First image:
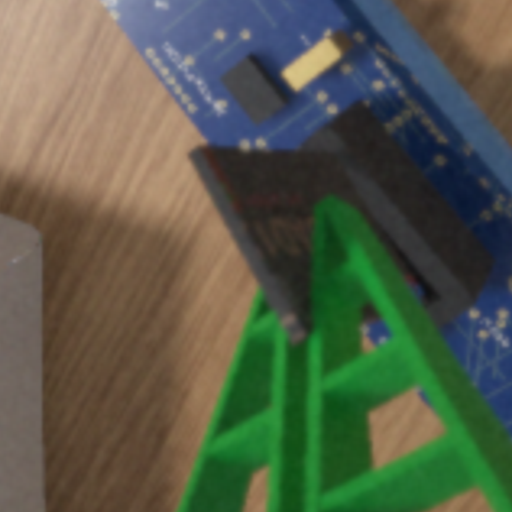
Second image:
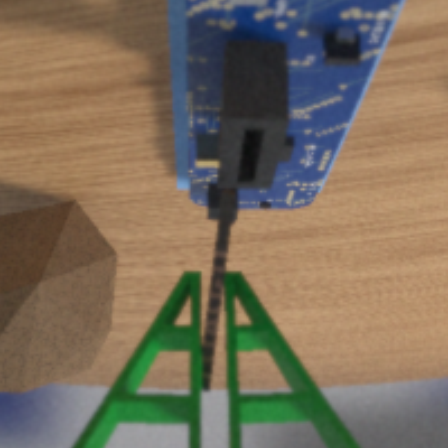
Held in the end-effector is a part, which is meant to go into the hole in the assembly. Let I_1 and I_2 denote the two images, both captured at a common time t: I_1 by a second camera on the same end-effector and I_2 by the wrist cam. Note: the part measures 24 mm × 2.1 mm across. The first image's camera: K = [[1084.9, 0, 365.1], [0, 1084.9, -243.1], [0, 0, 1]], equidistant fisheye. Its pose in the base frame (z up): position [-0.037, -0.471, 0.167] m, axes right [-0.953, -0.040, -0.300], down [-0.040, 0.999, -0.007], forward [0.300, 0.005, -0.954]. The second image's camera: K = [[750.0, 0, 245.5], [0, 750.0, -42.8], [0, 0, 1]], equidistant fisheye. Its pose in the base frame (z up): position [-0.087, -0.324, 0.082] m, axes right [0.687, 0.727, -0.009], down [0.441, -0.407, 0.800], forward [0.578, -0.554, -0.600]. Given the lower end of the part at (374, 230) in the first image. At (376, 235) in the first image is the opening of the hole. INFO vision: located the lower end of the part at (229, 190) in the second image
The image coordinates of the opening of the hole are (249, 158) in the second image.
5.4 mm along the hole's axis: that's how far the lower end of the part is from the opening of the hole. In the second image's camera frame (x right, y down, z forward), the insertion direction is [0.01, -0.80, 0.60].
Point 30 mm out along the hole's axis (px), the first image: (297, 338)
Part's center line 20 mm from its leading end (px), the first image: (299, 238)
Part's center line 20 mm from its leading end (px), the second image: (214, 305)
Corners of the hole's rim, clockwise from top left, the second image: (244, 128), (265, 129), (253, 183), (236, 182)
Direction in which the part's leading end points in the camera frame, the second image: [0.12, -0.95, 0.28]
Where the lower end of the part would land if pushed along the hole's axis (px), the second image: (230, 161)
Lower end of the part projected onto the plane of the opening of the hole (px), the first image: (386, 214)
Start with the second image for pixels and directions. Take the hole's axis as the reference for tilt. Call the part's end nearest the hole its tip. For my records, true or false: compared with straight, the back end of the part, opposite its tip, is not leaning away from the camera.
False
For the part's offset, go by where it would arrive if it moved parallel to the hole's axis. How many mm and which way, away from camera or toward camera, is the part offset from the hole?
1.5 mm away from the camera.
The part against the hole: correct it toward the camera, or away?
toward the camera
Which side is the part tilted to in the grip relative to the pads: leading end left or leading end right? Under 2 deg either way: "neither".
Right
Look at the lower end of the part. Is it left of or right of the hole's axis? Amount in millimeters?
3.3 mm left
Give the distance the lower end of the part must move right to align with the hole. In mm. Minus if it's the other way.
3.3
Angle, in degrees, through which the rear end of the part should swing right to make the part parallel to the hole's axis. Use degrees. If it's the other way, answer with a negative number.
6
